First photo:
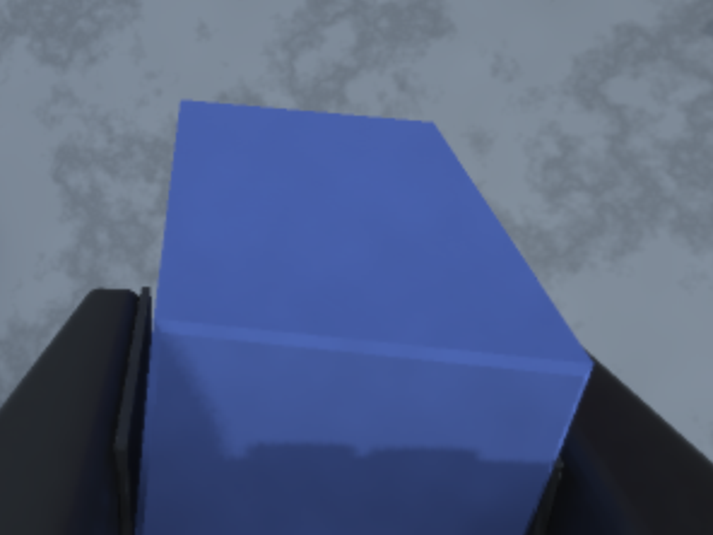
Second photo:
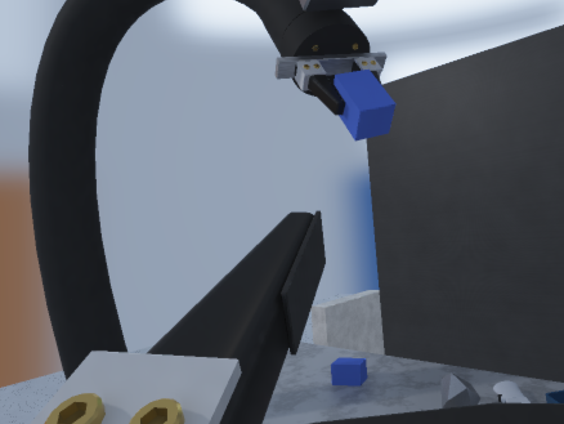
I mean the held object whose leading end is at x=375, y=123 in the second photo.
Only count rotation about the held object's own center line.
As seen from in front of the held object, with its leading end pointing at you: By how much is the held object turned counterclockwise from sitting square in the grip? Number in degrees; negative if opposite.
5

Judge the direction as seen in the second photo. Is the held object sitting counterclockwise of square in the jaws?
Yes

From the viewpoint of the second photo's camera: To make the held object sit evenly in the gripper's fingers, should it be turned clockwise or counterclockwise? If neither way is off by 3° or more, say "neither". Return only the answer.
Clockwise

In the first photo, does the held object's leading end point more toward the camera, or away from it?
Away

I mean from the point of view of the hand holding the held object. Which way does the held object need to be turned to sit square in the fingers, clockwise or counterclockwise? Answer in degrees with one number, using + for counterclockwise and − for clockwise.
5
